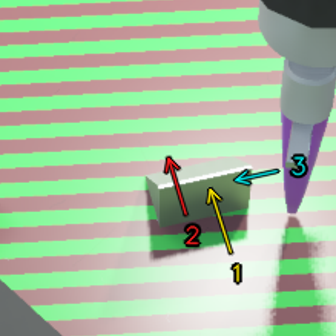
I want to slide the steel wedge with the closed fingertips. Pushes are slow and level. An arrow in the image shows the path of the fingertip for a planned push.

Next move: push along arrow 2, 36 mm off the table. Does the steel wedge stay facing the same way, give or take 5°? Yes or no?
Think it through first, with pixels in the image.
The push goes from [185, 214] to [168, 158].
In the image, it goes mostly up.
The center of mass is at [199, 186]. Projected to the push's height, it's at [199, 165].
The push's line passes left of the center of mass.
Pushing up, left of the center of mass, turns it clockwise.
Answer: No
